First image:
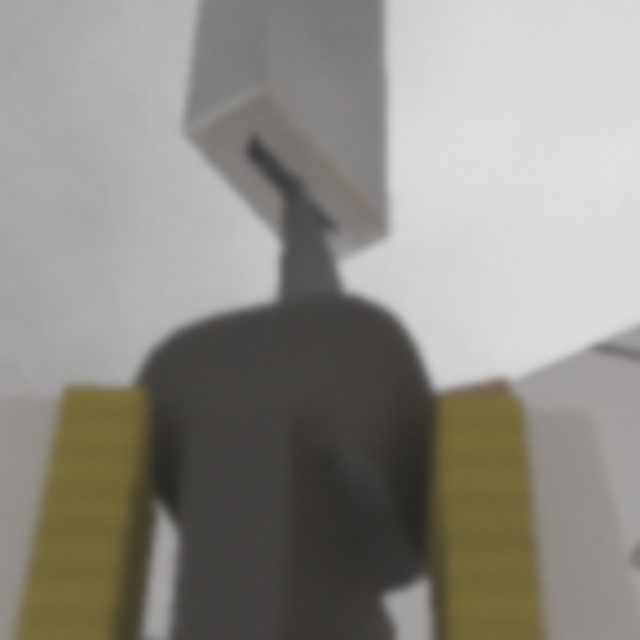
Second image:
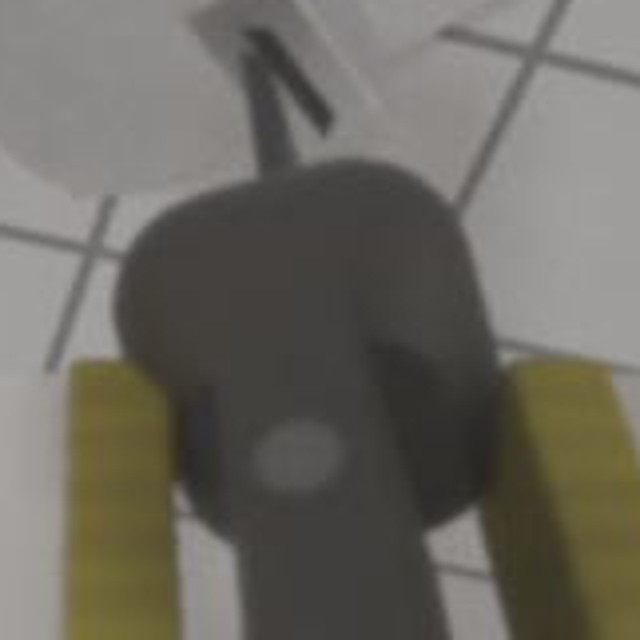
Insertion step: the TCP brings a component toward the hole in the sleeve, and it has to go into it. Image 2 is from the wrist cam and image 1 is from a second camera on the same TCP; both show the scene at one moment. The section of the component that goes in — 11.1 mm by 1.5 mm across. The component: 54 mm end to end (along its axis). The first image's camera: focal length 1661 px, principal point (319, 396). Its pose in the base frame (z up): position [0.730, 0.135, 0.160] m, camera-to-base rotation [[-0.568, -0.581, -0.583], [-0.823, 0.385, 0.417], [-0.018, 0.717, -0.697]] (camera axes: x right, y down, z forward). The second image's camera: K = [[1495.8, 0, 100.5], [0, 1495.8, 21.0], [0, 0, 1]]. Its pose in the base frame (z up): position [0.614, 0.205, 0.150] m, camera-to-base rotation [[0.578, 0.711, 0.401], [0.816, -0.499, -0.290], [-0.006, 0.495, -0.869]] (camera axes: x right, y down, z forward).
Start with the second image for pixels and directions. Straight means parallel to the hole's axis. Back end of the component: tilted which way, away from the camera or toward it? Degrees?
Away from the camera, 2°
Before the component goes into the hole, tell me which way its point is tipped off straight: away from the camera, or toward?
Toward
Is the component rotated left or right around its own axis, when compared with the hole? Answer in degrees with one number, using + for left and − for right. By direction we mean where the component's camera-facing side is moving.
-17
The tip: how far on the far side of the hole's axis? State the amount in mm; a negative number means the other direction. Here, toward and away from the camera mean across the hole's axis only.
-1
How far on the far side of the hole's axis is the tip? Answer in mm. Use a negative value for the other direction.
-1
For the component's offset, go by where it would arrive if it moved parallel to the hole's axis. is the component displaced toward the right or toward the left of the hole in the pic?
toward the left
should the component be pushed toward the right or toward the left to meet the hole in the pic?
toward the right
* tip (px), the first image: (312, 228)
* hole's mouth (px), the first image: (288, 188)
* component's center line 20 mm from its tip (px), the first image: (304, 415)
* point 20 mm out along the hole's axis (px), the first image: (279, 371)
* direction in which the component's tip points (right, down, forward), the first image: [0.02, -0.69, 0.72]
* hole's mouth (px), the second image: (293, 79)
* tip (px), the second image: (272, 108)
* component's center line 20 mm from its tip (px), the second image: (306, 312)
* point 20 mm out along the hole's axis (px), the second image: (329, 259)
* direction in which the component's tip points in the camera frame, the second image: [0.00, -0.52, 0.85]
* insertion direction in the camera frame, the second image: [0.01, -0.49, 0.87]
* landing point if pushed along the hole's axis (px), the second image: (266, 74)
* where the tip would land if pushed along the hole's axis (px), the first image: (313, 192)
